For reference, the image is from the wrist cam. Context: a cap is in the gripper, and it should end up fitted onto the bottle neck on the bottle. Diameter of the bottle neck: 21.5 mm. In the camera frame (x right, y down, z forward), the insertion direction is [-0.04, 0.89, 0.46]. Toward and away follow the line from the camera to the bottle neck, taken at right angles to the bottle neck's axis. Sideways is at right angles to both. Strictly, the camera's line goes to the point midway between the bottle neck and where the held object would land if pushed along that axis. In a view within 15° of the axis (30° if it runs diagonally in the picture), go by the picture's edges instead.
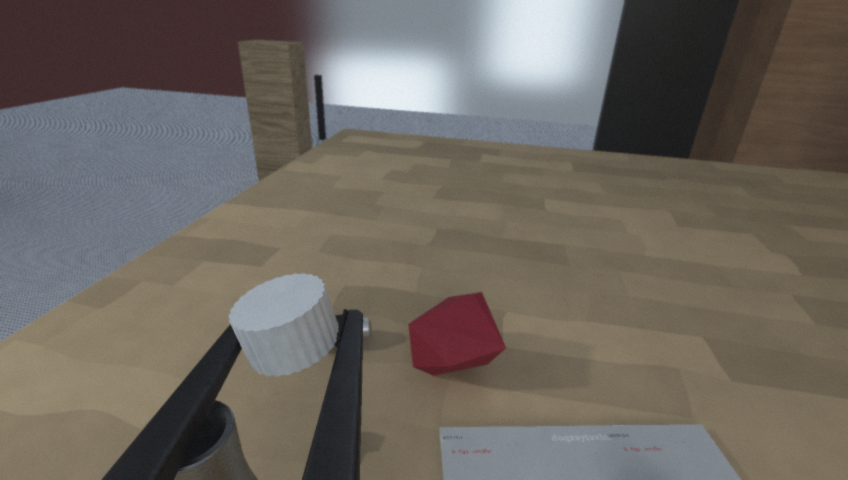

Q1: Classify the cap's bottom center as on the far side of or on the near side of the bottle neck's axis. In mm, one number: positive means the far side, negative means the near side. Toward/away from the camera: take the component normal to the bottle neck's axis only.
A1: 16.9
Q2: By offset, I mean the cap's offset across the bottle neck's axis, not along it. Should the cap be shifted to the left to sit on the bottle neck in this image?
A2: Yes
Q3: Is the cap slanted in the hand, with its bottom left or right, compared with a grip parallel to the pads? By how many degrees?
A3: Right, 10°
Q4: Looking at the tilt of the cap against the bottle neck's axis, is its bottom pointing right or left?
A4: Right
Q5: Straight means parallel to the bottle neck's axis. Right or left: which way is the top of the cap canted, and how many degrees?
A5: Left, 11 degrees
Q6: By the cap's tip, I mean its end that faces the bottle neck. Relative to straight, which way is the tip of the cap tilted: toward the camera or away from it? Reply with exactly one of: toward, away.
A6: toward
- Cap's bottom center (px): (295, 342)
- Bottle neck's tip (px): (188, 431)
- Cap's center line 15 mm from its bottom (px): (279, 303)
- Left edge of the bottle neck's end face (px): (140, 447)
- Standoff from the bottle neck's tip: 4.2 mm
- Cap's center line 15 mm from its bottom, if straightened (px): (289, 302)
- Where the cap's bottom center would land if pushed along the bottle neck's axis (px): (296, 353)
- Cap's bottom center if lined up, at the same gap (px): (184, 419)
